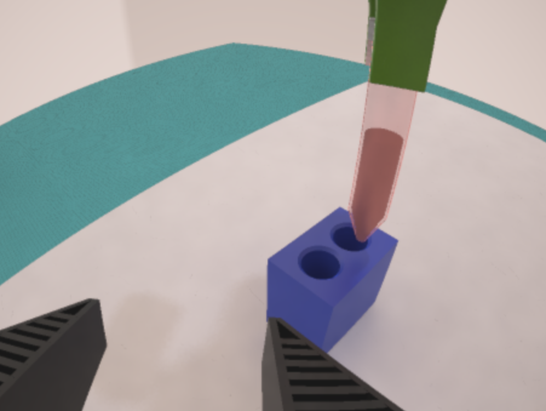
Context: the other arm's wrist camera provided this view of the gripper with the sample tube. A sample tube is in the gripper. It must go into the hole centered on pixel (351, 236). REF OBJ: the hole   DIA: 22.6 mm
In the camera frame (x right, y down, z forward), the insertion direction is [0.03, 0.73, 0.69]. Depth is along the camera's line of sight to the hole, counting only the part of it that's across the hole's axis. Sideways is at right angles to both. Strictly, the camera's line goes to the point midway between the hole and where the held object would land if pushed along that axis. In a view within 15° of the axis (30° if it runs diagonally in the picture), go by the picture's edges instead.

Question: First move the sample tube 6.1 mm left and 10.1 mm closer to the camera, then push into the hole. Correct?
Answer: Not yet. That move goes the wrong way. Shift the sample tube 6.1 mm left and 10.1 mm farther from the camera. Then guide it straight in.
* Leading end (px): (361,238)
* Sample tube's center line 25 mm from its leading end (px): (369,203)
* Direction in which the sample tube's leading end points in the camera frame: [0.03, 0.73, 0.69]
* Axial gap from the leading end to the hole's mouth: 8.9 mm
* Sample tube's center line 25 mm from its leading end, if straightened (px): (369,203)
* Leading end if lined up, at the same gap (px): (353,225)
